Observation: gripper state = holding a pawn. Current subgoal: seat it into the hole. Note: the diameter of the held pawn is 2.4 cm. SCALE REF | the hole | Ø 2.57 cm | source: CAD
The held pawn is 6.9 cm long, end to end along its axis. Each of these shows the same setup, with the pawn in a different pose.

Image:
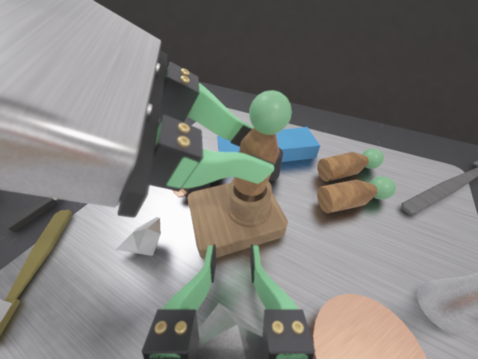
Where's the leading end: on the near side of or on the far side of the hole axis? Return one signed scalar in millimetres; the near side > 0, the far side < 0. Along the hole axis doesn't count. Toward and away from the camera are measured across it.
+0.1
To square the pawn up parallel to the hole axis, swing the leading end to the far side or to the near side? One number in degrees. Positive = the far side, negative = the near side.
-5
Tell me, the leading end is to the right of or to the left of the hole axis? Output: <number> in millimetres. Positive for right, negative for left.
-0.5
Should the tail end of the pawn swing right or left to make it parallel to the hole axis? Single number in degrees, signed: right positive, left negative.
-9
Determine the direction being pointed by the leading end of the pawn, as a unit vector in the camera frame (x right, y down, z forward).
[-0.14, 0.62, 0.77]

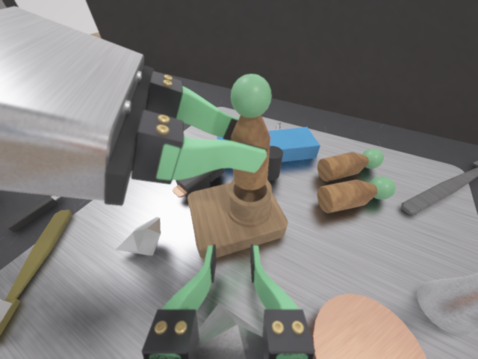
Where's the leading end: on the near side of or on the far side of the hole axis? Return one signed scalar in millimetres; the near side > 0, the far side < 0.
0.0
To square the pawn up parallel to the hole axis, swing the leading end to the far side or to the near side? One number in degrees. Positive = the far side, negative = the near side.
+3
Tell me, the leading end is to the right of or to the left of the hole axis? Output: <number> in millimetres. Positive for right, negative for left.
0.0
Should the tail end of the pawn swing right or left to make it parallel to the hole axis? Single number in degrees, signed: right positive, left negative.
+1
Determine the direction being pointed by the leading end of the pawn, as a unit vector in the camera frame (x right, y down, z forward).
[0.03, 0.74, 0.67]

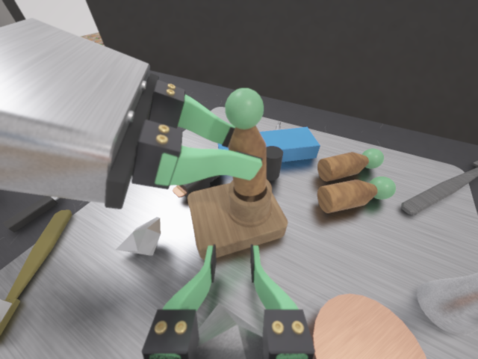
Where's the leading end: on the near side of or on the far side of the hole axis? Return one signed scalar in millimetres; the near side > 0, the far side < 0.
-0.6
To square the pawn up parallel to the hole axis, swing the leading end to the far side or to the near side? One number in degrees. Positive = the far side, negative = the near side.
+3
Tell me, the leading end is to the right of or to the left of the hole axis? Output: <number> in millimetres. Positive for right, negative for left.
-0.2
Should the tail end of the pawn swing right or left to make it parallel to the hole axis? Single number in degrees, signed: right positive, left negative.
+4
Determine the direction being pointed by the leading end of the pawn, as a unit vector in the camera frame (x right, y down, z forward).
[0.09, 0.73, 0.67]

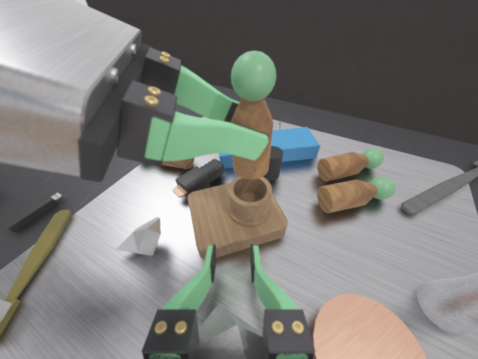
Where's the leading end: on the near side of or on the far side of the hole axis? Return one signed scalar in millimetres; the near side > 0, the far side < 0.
0.0
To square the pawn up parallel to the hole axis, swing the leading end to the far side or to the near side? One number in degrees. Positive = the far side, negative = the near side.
0
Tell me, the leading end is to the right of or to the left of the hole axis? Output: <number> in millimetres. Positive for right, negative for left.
0.0
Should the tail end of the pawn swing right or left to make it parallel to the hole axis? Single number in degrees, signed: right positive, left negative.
0
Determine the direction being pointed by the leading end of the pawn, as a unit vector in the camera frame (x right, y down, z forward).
[0.02, 0.70, 0.72]

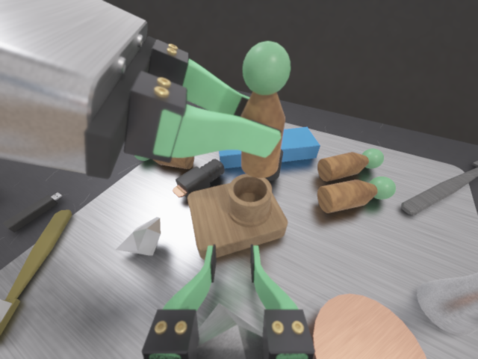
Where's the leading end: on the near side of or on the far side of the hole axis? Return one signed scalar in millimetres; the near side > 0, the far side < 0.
+2.3
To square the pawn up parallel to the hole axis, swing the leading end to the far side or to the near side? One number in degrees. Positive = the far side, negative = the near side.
0
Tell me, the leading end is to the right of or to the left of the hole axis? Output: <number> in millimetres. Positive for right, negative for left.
+5.8
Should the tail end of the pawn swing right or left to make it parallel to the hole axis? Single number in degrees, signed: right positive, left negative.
0
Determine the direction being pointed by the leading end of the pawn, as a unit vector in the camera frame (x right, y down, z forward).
[0.02, 0.70, 0.72]

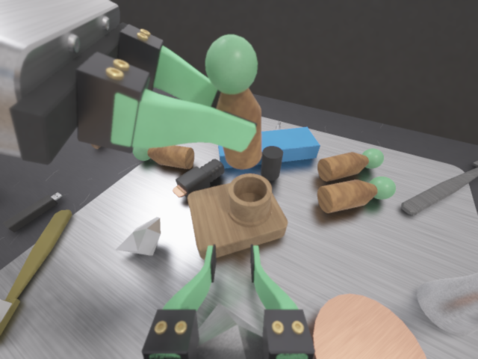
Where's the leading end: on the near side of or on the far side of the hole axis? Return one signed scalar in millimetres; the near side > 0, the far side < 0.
-1.5
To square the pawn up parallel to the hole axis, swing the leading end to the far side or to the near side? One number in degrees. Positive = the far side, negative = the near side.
-13
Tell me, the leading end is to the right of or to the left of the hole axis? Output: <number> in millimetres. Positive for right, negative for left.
-5.0
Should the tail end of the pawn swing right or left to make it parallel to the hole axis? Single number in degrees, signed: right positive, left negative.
+4
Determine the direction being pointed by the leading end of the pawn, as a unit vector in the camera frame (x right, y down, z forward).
[0.10, 0.53, 0.84]

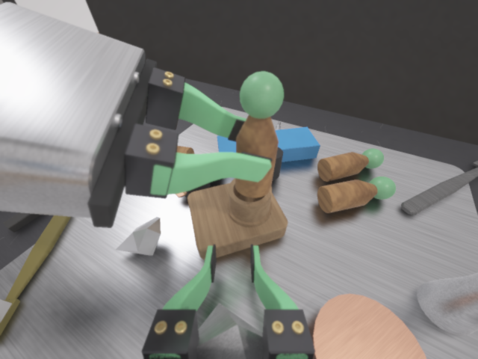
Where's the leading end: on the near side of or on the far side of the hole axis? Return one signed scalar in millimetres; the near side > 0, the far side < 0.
+10.4
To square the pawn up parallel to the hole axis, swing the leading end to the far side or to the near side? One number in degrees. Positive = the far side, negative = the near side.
+7
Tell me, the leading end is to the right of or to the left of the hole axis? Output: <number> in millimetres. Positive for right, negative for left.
+1.8
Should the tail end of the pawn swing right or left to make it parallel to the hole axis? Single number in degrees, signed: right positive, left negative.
-2
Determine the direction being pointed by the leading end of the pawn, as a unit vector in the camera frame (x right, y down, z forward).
[-0.03, 0.78, 0.63]

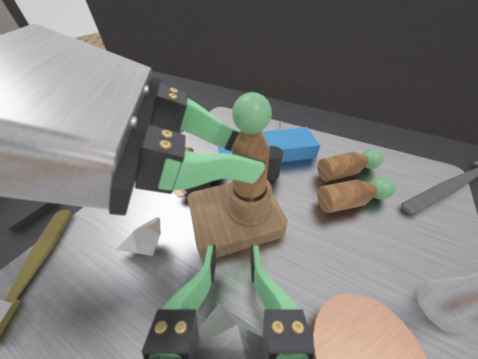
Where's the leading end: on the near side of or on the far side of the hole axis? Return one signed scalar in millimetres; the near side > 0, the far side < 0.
-0.4
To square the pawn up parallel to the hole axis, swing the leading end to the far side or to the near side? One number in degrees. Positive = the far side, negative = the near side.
0
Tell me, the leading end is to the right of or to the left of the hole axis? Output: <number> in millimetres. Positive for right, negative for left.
-0.6
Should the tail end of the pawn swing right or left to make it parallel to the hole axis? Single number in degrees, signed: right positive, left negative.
0
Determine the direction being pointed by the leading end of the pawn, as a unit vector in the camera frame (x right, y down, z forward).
[0.02, 0.70, 0.72]
